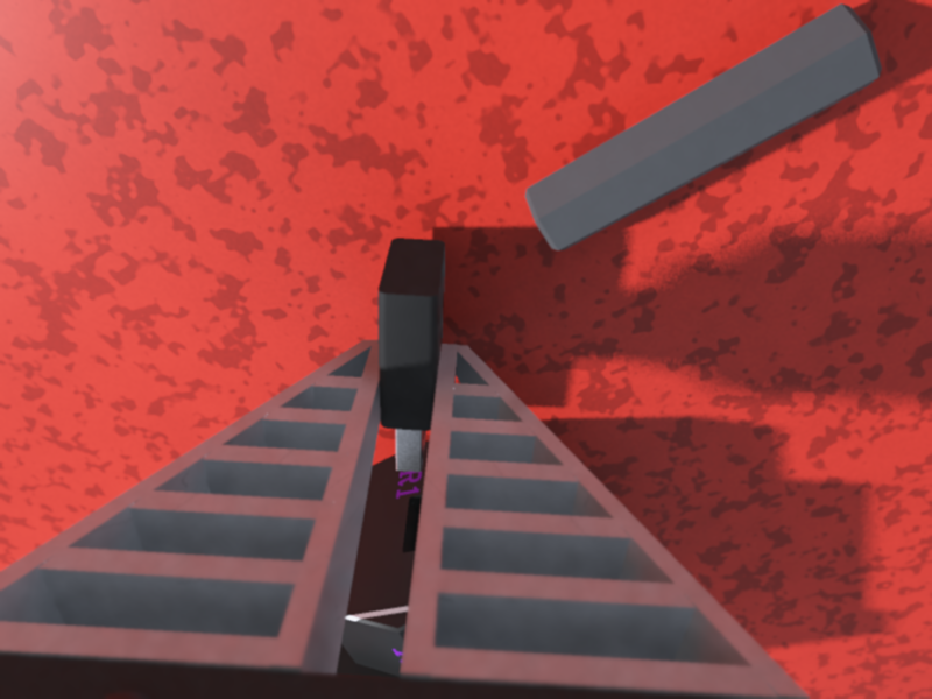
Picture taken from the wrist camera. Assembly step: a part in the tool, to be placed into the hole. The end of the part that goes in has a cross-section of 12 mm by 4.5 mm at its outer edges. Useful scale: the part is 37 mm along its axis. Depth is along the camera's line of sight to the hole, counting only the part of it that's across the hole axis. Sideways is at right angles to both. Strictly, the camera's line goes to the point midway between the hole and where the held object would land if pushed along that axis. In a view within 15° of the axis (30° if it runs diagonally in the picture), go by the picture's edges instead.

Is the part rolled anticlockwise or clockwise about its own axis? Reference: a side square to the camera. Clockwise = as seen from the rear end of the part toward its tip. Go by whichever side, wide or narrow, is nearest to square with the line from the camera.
clockwise
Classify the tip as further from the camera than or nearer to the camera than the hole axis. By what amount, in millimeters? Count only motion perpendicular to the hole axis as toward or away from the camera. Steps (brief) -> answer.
Tip at (412, 448), hole at (418, 521)
Gap along the axis ≈ 7.2 mm
Pushed straight in, it lands at (425, 475)
Its miss has a component of 37.5 px further from the camera
Scale that way ≈ 3.83 px/mm
Offset = 37.5 / 3.83 = 9.8 mm
So: further, 9.8 mm
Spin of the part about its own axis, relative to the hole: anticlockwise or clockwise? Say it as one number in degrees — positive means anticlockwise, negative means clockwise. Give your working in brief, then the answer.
Across its tip, its midline runs from (399, 447) to (424, 448)
Matched to the hole, that would run from (399, 447) to (424, 448)
So it's rolled about 0°
So: 0
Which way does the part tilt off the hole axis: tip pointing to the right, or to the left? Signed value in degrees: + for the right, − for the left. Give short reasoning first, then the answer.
Tip at (412, 448)
30 mm back along its center line: (413, 306)
If it were straight, that would be at (345, 313)
The difference has a component of 62.1 px to the right
At about 6.44 px/mm, that's 62.1 / 6.44 = 9.6 mm
Its rear end leans asin(9.6 / 30) = 19° that way, so its tip points to the left
So: -19
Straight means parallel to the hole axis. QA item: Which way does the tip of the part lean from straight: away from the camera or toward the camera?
The tip leans 8° away from the camera.
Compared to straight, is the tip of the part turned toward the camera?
No
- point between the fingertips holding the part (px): (415, 353)
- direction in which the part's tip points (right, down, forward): [-0.05, 0.82, 0.58]
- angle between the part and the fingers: 90°
